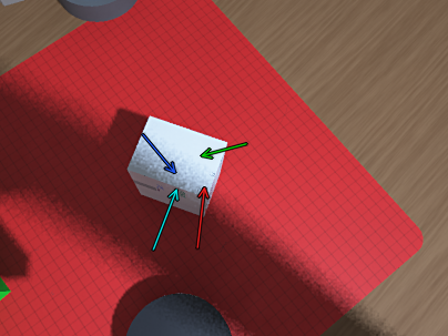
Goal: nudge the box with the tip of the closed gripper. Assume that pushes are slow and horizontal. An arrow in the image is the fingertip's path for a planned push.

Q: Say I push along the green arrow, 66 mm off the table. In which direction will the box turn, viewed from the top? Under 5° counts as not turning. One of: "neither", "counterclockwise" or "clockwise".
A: neither
